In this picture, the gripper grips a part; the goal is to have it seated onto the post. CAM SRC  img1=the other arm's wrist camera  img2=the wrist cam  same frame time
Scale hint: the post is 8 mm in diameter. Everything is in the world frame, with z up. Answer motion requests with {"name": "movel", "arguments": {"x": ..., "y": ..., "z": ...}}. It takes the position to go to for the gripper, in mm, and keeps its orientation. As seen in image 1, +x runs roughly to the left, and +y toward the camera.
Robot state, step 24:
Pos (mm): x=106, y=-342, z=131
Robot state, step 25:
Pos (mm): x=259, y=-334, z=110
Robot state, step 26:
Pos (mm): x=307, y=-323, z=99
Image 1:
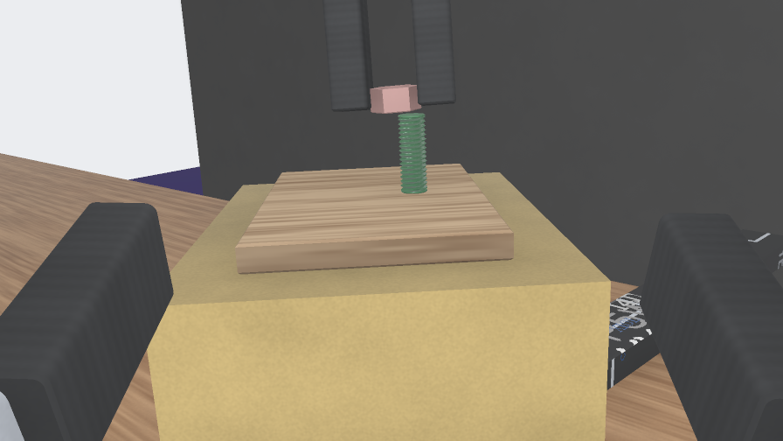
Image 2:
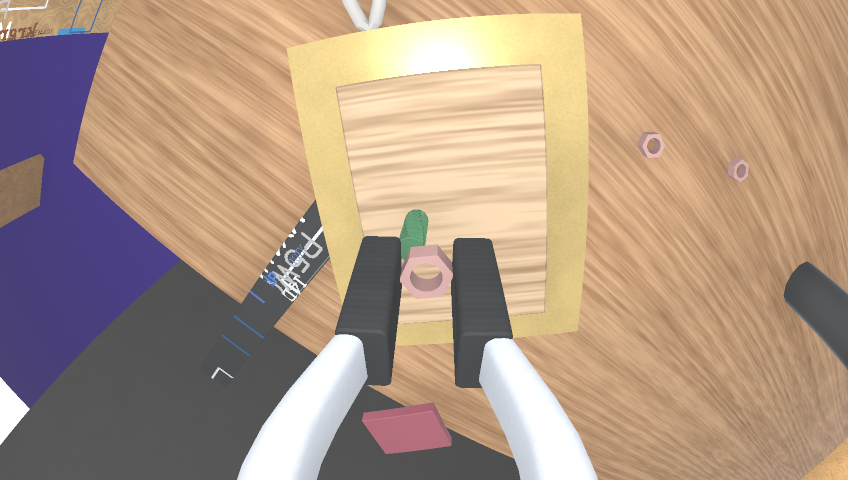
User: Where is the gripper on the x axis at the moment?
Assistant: 307
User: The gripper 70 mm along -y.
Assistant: {"name": "movel", "arguments": {"x": 307, "y": -393, "z": 99}}
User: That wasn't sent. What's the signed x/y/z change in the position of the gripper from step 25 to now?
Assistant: x=48, y=11, z=-11
